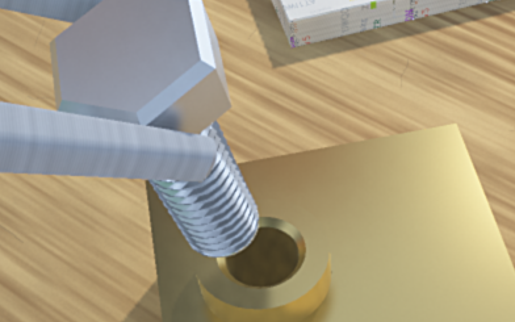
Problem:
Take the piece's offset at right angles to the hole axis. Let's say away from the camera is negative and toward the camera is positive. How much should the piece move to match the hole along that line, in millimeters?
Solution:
-1 mm
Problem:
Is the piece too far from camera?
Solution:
No
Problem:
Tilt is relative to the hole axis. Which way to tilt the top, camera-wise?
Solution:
Away from the camera.
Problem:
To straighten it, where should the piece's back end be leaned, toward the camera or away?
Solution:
It should be leaned away from the camera.
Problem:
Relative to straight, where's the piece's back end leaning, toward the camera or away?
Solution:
It's leaning toward the camera.
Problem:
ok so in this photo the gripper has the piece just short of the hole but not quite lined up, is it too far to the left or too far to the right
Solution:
too far to the left
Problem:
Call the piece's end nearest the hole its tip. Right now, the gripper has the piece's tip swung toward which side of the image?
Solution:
Right
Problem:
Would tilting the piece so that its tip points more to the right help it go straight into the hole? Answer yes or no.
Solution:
no
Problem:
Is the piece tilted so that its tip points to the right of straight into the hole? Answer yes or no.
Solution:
yes
